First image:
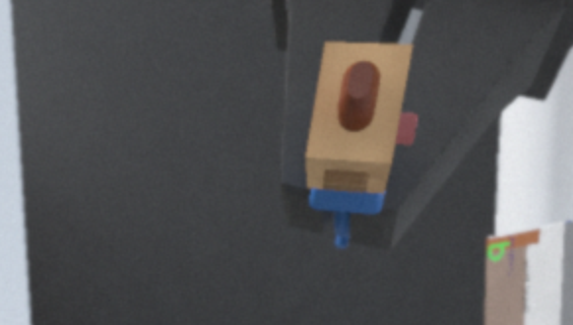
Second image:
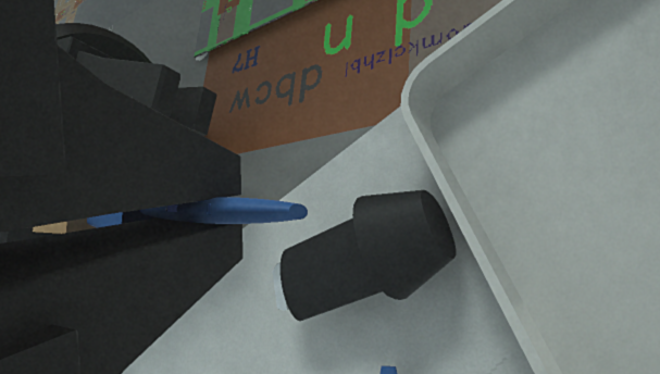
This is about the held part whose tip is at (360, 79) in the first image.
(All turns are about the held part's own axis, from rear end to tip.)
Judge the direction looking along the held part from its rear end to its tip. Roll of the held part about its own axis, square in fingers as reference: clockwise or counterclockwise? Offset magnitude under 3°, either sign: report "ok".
Clockwise
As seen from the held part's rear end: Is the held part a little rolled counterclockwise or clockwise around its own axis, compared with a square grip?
Clockwise
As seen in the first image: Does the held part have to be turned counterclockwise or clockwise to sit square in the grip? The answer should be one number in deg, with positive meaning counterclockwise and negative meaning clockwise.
-10.1
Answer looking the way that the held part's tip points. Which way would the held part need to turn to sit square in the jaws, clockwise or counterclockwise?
Counterclockwise
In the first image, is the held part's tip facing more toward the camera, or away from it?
Toward
